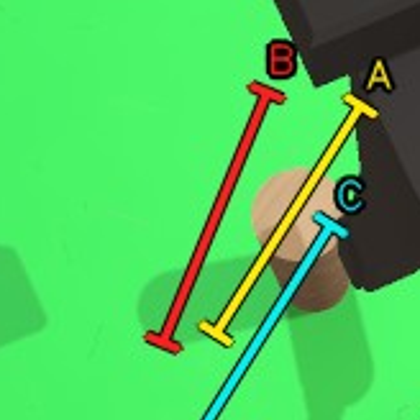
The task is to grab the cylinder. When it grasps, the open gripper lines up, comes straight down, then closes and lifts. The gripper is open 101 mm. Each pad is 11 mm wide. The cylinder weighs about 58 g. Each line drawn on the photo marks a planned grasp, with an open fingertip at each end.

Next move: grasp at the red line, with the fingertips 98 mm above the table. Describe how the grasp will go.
The fingers miss it, and close on air.
